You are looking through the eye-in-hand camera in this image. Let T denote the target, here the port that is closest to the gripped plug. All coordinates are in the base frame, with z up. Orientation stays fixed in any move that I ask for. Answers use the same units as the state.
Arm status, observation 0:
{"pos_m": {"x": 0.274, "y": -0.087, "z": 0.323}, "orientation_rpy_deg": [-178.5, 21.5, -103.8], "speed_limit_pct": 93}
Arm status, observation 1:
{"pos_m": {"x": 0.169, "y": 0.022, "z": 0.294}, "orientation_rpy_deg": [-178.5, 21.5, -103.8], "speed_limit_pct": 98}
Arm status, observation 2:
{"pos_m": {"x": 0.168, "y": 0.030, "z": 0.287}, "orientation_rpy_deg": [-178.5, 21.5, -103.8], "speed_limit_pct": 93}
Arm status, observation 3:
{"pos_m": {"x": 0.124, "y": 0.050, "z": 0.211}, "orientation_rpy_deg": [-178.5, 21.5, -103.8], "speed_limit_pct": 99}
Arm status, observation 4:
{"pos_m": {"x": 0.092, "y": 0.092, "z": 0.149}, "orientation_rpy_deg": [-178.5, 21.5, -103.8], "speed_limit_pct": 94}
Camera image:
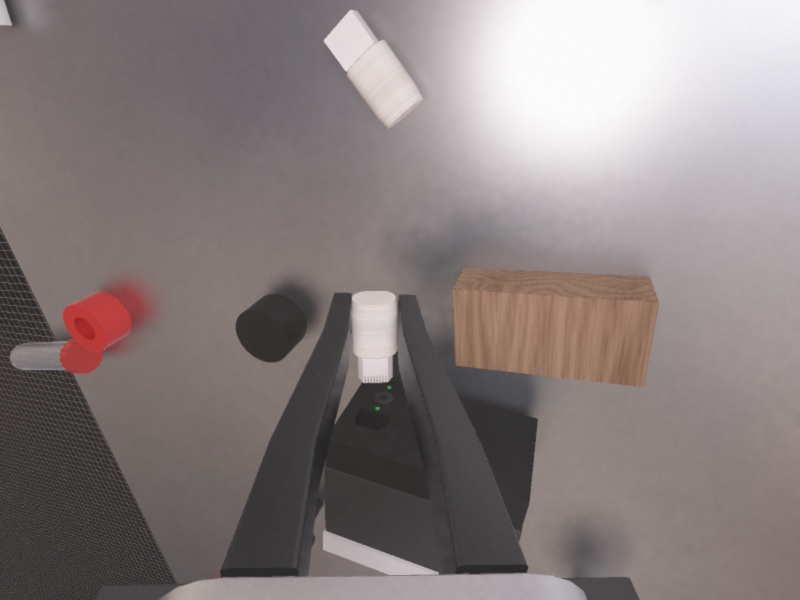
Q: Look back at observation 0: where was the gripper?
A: {"x": 0.274, "y": -0.087, "z": 0.323}
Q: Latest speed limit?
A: 94%
